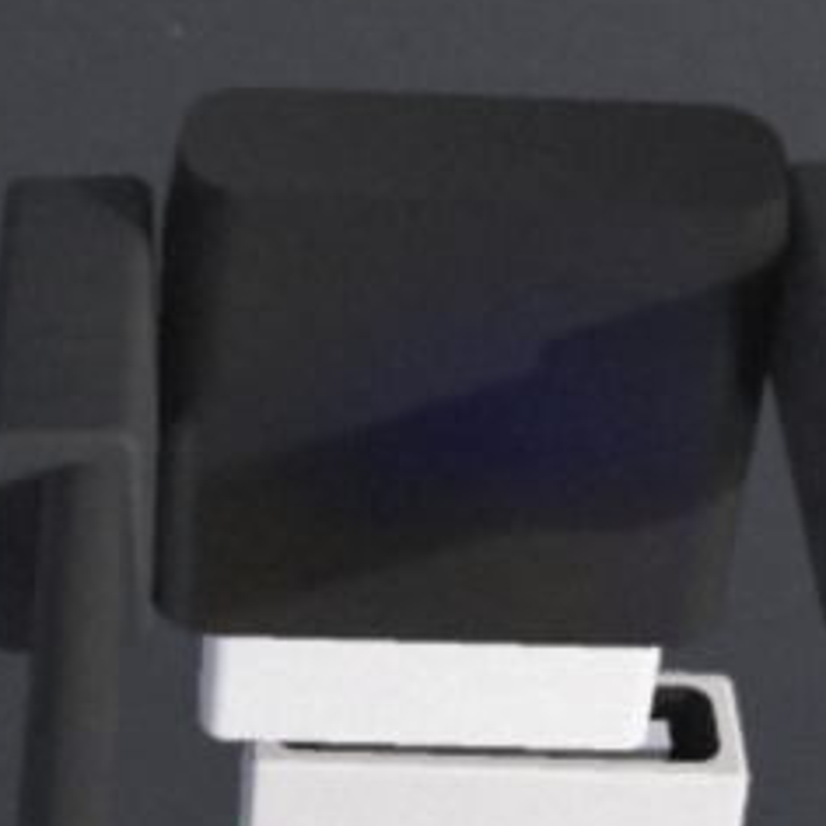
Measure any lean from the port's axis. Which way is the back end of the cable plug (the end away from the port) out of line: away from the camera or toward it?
Toward it

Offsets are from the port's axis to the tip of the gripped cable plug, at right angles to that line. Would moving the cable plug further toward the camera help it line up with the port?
No

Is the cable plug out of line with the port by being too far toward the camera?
Yes

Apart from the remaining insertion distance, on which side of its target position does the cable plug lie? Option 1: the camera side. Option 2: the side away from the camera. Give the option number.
1

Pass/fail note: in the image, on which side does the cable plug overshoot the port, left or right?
Left

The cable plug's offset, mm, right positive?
-4 mm
